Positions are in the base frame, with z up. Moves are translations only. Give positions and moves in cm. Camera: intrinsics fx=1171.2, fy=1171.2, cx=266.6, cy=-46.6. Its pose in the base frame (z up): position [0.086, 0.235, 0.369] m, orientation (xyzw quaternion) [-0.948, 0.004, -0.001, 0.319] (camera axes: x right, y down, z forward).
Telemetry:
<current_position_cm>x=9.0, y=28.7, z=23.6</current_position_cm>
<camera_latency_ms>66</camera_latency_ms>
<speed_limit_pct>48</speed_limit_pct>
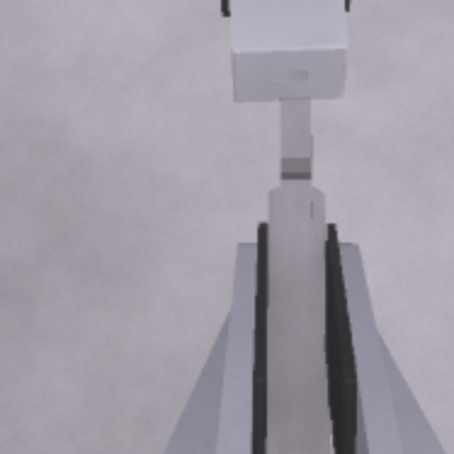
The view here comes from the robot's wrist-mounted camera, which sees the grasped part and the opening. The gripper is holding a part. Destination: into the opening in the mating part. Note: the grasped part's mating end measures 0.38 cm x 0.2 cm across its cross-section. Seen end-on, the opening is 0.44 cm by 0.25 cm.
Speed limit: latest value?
48%

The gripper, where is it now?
x=9.0, y=28.7, z=23.6

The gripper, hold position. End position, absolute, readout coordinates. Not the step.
x=9.0, y=28.7, z=23.6
